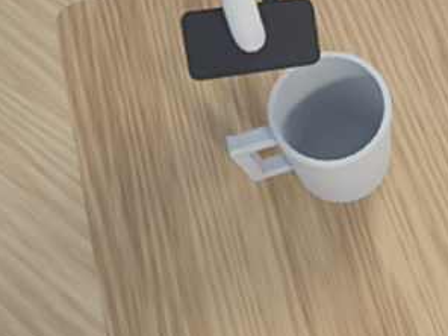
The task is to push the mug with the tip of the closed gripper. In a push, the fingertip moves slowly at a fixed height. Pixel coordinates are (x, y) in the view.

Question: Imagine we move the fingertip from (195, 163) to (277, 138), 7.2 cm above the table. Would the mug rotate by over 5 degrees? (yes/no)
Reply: no
